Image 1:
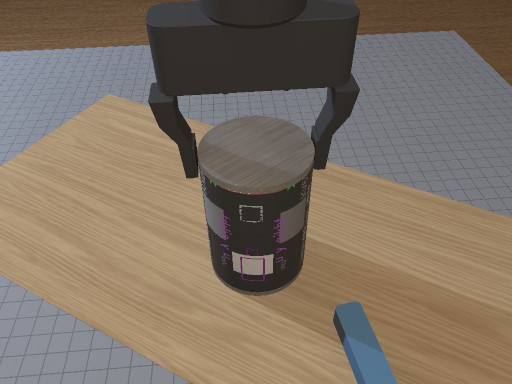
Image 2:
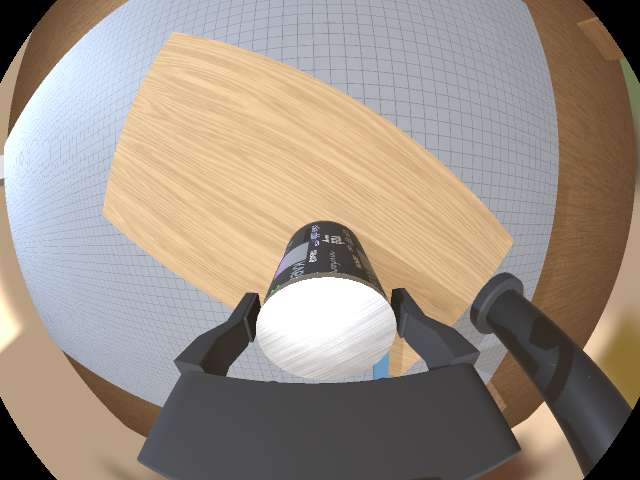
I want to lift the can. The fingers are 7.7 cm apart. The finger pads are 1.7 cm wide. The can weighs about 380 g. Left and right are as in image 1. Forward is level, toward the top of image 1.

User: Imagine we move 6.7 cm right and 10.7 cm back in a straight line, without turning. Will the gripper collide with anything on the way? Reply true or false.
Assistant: true
